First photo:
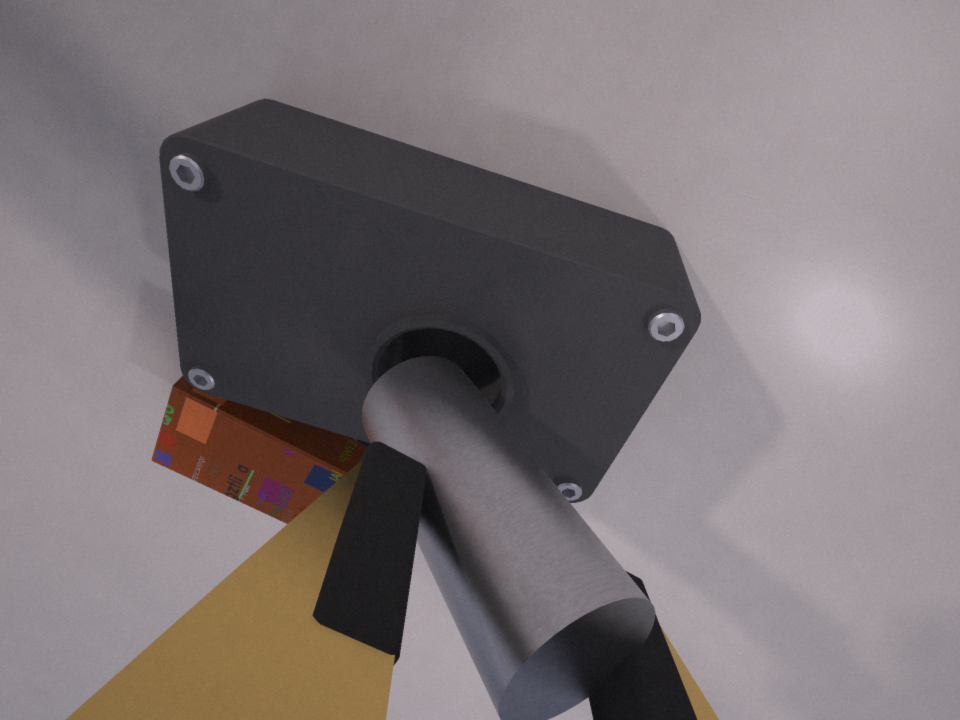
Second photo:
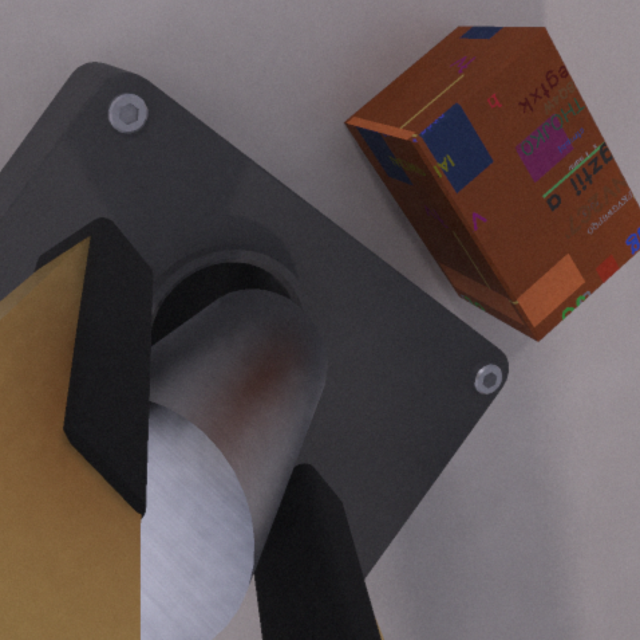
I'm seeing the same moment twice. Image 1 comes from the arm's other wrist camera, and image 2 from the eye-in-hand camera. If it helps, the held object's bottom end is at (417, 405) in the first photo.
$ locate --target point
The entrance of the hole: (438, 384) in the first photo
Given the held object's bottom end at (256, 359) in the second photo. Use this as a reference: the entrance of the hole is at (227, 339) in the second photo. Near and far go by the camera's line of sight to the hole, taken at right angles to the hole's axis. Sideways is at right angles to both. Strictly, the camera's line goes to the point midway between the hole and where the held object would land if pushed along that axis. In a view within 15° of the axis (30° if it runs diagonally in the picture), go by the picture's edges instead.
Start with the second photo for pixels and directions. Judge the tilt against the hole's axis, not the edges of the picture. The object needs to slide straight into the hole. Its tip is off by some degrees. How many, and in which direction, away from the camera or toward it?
30 degrees, away from the camera.

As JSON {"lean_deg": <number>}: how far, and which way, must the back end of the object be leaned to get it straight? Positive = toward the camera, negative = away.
{"lean_deg": -30}

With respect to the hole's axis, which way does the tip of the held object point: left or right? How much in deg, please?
19° right

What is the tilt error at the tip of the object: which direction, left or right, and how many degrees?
Right, 19°

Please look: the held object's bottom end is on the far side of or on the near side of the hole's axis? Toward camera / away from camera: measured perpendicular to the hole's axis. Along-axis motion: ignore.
Far side

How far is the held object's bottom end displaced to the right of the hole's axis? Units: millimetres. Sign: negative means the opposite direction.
1

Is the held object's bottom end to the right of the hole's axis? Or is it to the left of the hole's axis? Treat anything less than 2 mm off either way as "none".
none
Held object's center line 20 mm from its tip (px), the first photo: (465, 480)
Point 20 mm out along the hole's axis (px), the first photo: (411, 464)
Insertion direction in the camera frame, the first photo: [0.15, -0.58, 0.80]
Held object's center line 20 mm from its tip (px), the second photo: (221, 403)
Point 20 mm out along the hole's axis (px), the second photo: (280, 406)
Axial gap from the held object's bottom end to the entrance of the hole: 6 mm
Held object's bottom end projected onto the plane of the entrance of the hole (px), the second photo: (241, 341)
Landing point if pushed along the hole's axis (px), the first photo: (425, 384)
